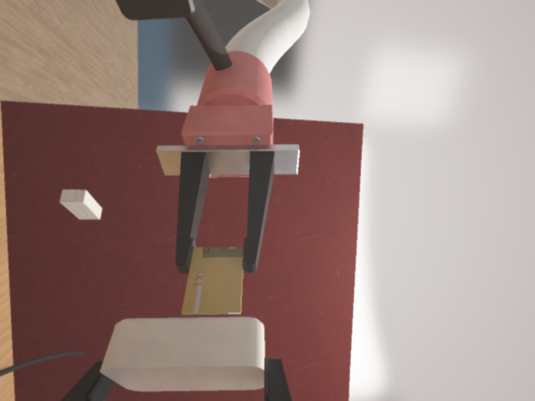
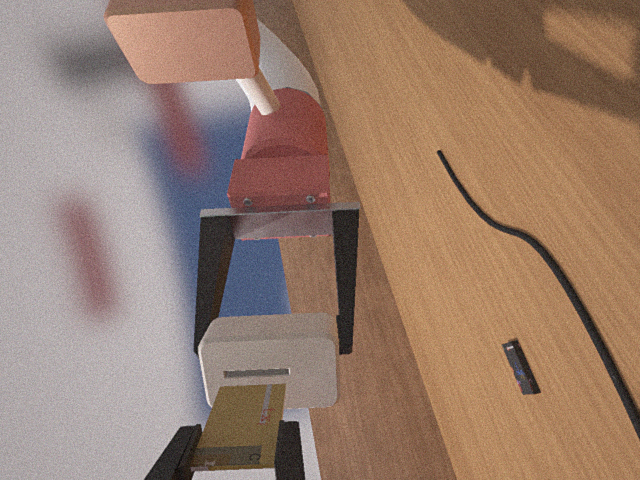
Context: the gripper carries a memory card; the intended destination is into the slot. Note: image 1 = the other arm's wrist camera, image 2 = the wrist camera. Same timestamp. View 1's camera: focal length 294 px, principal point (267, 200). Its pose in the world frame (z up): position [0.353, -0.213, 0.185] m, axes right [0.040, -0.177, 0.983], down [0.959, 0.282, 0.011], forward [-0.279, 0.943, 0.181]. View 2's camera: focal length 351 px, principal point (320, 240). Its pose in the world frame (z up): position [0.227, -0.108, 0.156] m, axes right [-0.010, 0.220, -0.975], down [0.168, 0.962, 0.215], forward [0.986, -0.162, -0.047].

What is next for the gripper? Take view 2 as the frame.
It's lined up and straight, so push it straight in.
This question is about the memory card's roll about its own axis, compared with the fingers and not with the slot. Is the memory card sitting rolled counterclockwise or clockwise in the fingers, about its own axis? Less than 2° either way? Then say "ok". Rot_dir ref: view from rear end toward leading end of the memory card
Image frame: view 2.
ok
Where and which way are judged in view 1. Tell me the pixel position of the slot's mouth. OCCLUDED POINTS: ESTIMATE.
(209, 332)
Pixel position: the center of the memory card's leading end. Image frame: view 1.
(211, 313)
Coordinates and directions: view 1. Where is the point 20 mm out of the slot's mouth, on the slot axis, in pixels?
(214, 285)
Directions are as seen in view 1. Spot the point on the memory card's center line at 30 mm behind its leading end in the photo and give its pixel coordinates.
(218, 251)
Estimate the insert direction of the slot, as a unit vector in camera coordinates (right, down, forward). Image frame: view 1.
[0.01, 0.73, -0.69]
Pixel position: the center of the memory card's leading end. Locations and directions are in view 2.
(253, 386)
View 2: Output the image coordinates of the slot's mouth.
(256, 373)
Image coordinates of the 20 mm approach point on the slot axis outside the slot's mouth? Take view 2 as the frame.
(246, 413)
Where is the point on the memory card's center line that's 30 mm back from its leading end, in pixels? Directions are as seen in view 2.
(234, 461)
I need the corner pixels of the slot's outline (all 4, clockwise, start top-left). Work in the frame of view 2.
(224, 371), (288, 369), (289, 375), (225, 377)
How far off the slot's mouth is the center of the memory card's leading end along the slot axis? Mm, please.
7 mm
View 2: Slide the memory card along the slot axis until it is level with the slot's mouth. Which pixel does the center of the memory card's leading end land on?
(256, 373)
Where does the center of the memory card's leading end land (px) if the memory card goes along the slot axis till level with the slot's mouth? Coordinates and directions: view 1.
(209, 332)
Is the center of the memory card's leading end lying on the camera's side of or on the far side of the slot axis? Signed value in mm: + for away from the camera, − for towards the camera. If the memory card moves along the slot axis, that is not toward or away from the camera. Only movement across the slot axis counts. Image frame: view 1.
0
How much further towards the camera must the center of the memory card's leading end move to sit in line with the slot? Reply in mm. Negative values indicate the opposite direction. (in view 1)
0
